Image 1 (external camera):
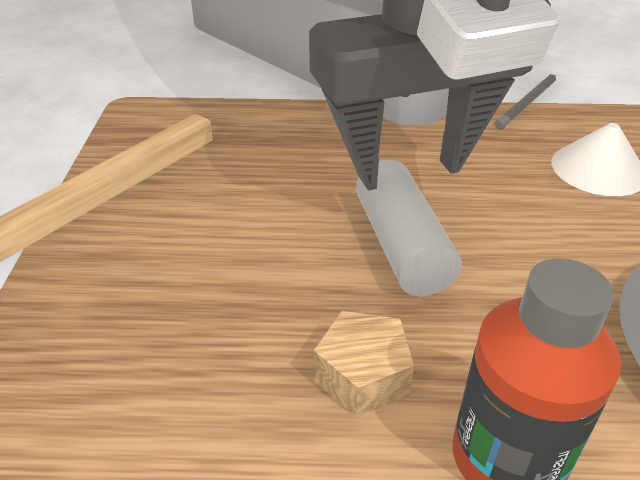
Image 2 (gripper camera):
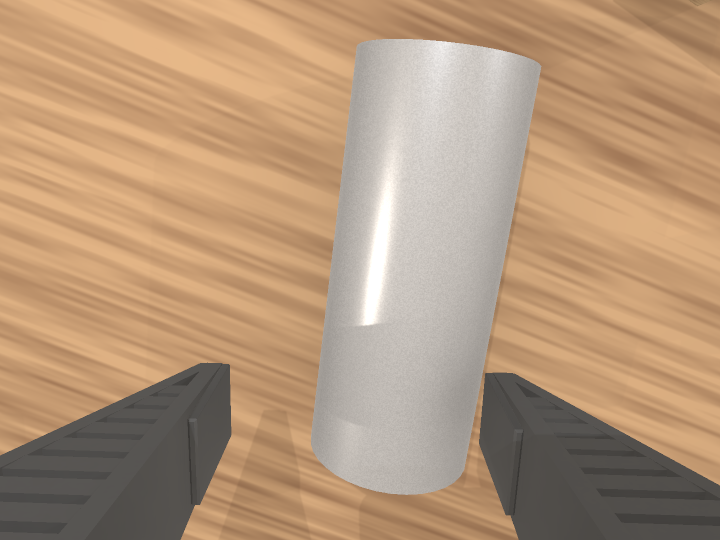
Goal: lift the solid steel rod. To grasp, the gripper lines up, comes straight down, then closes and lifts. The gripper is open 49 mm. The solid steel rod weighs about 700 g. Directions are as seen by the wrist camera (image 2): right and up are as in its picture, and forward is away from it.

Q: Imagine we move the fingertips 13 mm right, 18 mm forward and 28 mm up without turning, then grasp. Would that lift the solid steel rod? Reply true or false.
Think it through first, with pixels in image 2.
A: Open fingertips: (306, 258) and (520, 265)
Their height above the table: 12 mm
Way in: clear.
The fingers overlap it by 24 mm from their tips.
Width at the pads: 37 mm
Once gripped, the pads press on it about 5° from head-on.
Weight: about 700 g
Center of mass: (415, 268), 0 mm horizontally from the middle of where it's gripped
The pads can hold that.
Answer: true
